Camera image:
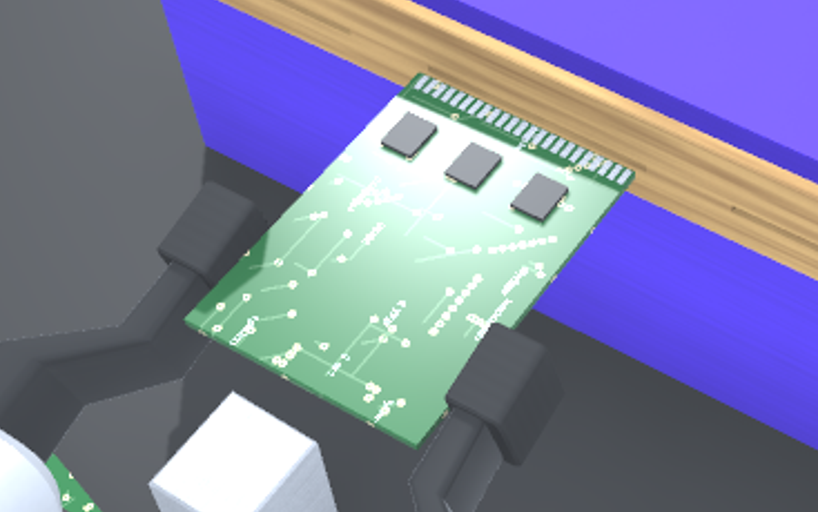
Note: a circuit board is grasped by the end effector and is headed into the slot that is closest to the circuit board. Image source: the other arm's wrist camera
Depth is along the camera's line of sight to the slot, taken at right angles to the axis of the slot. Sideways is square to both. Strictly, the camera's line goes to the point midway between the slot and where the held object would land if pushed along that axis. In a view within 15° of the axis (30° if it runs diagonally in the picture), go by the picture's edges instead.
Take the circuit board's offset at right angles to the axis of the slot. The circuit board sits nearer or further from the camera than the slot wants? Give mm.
Nearer, 1.3 mm.

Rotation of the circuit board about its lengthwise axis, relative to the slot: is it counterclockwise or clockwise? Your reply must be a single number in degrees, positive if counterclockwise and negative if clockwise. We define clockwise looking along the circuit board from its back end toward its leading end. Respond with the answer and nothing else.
1

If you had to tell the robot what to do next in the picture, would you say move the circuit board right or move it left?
I'd say move it right.

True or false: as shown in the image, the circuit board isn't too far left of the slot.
False

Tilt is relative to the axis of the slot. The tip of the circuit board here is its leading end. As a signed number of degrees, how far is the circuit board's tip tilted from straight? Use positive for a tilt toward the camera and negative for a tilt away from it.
-2°

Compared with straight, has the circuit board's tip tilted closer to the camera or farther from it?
Farther from the camera.

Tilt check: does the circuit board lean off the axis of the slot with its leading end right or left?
right

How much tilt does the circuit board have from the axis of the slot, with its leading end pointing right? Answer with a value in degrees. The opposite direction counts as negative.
2
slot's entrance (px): (534, 117)
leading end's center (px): (525, 122)
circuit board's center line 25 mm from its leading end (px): (446, 213)
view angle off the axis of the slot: 59°
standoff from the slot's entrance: 2.9 mm
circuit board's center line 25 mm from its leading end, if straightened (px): (448, 218)
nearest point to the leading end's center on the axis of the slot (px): (526, 128)
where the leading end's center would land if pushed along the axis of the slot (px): (534, 112)
